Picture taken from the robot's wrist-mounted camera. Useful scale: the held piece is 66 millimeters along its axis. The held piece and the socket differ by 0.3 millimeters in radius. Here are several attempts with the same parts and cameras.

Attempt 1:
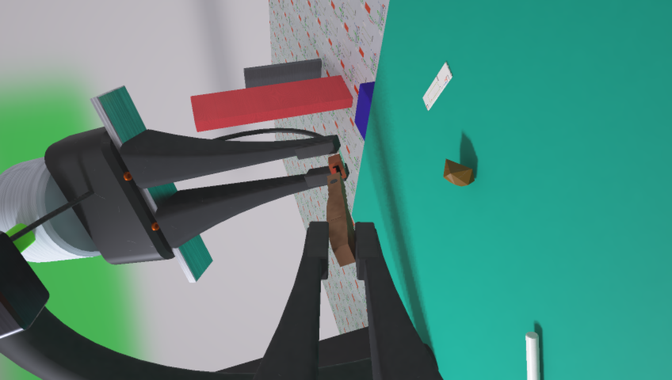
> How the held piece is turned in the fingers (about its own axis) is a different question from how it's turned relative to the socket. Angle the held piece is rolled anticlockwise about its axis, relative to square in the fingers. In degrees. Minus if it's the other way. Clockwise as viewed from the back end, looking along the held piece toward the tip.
+22
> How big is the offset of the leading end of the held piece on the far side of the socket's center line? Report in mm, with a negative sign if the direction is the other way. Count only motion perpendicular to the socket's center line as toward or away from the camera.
0
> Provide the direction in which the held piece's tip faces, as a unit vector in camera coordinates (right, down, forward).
[-0.04, -0.44, 0.90]

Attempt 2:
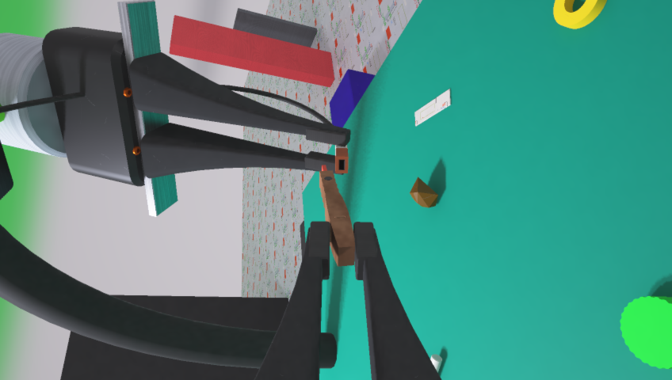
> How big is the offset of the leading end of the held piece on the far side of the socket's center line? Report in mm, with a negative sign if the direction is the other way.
-1
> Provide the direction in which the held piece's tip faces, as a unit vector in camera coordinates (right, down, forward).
[-0.13, -0.47, 0.87]

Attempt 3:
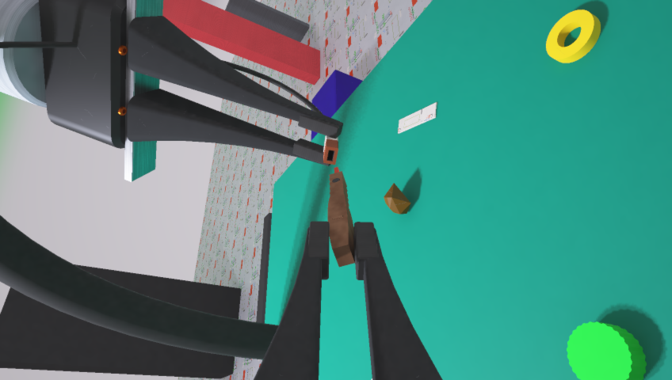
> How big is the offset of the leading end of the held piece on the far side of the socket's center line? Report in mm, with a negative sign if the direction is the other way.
+3
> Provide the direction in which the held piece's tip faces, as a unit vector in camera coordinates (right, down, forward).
[-0.02, -0.45, 0.89]

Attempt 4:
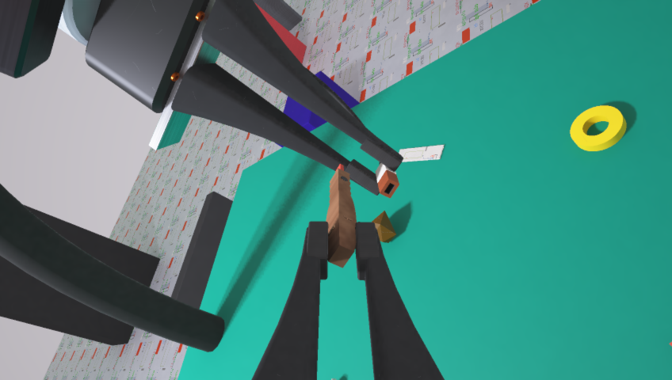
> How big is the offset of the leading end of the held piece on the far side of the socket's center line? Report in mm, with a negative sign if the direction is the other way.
-15
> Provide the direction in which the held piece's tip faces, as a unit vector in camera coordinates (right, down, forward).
[0.01, -0.47, 0.88]

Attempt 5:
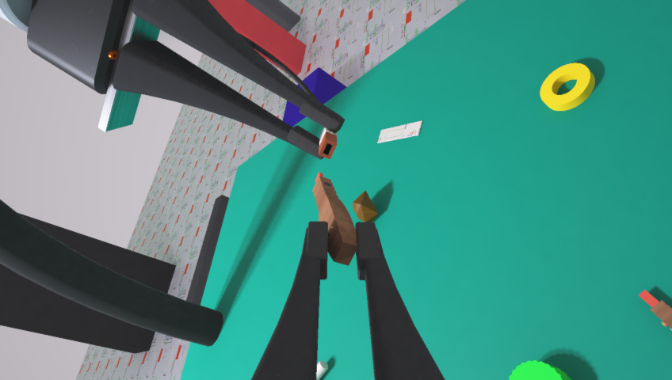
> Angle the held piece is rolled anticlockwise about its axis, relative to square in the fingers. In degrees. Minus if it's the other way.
-22
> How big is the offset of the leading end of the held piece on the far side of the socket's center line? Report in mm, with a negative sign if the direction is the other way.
+11
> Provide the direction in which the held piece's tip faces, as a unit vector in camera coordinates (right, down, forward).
[-0.17, -0.40, 0.90]

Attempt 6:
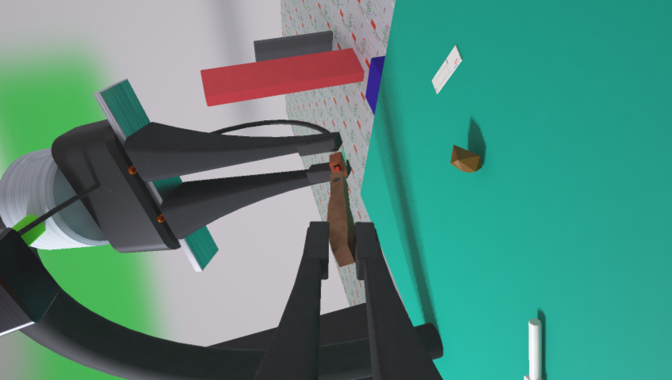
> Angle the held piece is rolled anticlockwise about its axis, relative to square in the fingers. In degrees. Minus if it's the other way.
+21
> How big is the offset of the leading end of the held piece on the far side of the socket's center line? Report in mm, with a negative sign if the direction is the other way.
0
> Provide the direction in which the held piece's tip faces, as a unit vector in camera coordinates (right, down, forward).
[-0.01, -0.45, 0.89]

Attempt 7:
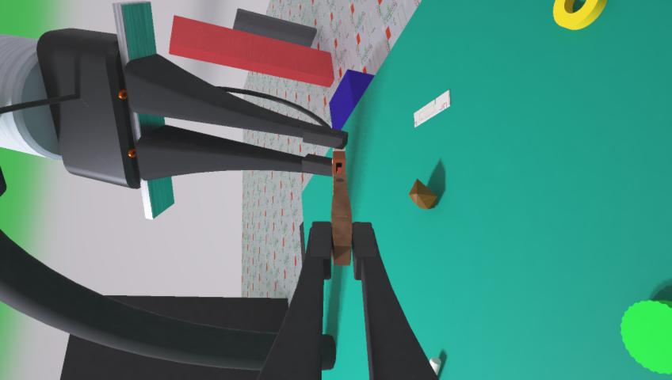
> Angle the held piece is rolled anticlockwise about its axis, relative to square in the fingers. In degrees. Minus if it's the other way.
0
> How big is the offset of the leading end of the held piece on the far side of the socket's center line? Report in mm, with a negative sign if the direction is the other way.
0
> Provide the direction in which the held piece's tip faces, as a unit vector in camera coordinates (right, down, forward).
[0.00, -0.44, 0.90]

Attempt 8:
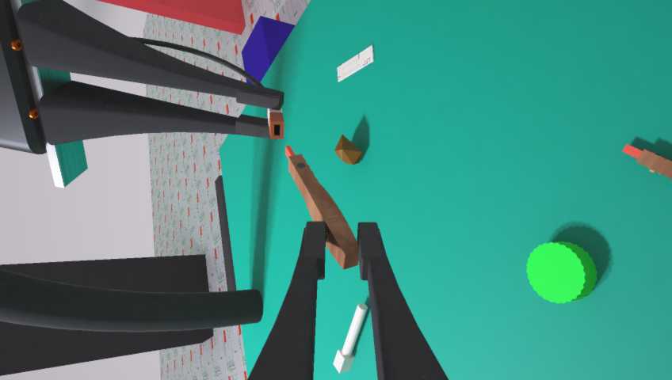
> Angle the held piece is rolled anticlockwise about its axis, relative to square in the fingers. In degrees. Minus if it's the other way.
-3
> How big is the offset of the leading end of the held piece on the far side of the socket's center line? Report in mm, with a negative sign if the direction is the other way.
+3
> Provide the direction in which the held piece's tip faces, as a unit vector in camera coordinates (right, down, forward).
[-0.40, -0.62, 0.67]
